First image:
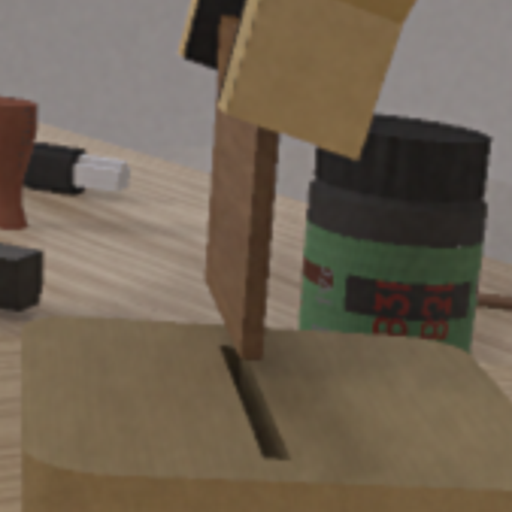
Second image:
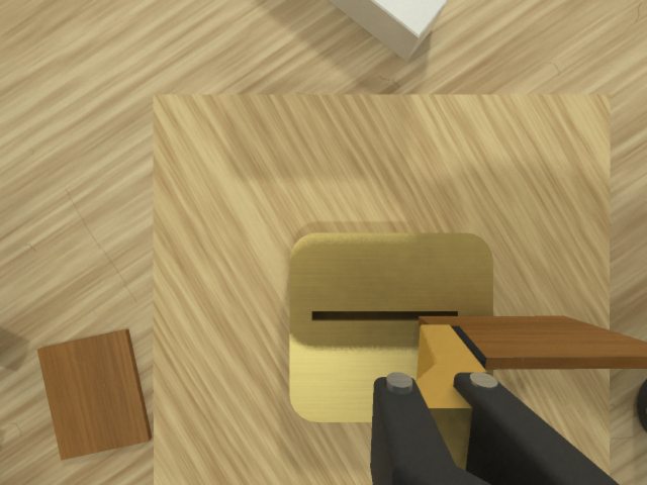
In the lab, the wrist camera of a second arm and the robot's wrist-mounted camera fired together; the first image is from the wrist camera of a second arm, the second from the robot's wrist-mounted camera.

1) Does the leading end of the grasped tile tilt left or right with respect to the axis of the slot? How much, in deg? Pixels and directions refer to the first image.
left, 1°
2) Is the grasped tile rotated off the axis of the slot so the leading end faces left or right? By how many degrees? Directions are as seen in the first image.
left, 1°
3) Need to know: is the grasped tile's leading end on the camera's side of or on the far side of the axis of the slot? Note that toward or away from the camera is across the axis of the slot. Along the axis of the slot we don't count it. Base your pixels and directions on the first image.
far side
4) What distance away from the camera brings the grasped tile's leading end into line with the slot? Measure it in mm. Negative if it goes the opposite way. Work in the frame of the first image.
-37
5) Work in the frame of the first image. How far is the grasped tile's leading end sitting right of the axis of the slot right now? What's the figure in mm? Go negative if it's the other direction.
-4
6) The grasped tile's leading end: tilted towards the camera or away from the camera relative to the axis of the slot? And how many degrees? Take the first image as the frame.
towards, 1°
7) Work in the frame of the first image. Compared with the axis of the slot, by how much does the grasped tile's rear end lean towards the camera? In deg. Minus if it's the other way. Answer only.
-1
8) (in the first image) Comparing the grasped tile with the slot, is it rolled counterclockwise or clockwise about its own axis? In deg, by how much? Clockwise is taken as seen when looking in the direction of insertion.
0°
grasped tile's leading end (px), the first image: [230, 317]
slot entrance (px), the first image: [251, 397]
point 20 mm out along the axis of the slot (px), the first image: [260, 246]
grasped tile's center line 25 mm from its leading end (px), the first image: [242, 149]
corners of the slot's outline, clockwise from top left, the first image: [218, 345], [242, 346], [291, 460], [263, 459]
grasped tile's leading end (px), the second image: [491, 320]
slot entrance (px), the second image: [384, 316]
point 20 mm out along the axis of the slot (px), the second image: [397, 330]
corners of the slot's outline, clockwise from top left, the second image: [311, 311], [457, 311], [457, 320], [311, 320]
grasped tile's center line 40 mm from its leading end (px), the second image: [577, 360]
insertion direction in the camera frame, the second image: [0.00, 0.00, 1.00]
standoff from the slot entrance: 1 mm
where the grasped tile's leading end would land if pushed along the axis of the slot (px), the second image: [489, 319]
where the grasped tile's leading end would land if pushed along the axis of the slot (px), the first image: [230, 327]
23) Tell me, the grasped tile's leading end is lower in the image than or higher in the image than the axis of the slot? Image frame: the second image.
lower
